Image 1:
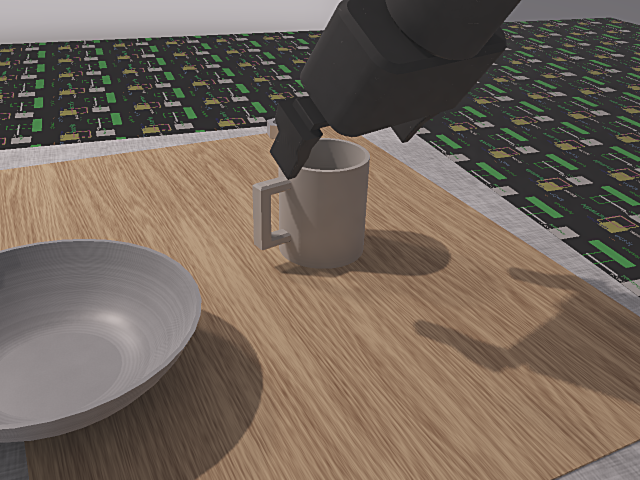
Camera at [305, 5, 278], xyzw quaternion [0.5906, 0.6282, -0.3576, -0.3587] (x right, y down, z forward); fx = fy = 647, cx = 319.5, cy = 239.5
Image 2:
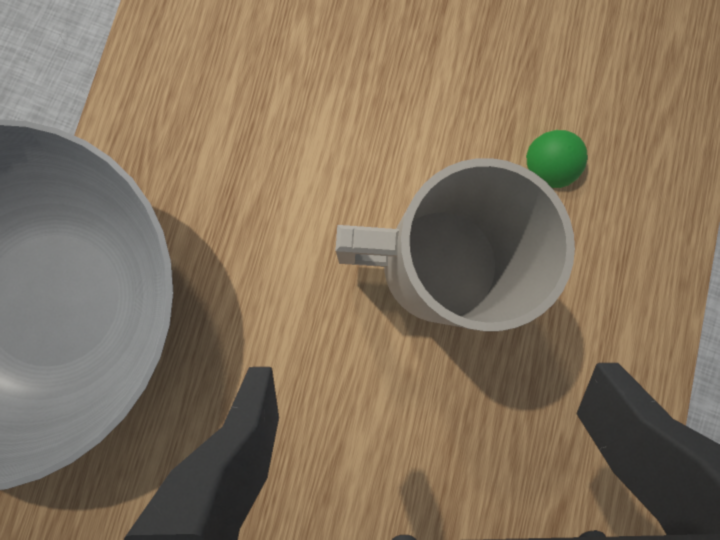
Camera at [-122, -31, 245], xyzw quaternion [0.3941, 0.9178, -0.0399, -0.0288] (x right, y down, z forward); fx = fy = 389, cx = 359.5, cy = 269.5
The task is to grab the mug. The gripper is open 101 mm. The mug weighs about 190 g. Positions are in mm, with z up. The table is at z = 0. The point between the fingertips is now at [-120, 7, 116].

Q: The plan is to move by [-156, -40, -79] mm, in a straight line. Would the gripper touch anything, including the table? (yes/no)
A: yes

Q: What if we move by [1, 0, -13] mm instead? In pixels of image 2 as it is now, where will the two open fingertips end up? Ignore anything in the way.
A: [280, 388] and [562, 385]

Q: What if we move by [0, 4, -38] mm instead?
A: [300, 380] and [538, 377]

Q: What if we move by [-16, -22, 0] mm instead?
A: [261, 310] and [564, 307]

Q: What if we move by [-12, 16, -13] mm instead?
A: [339, 392] and [618, 388]
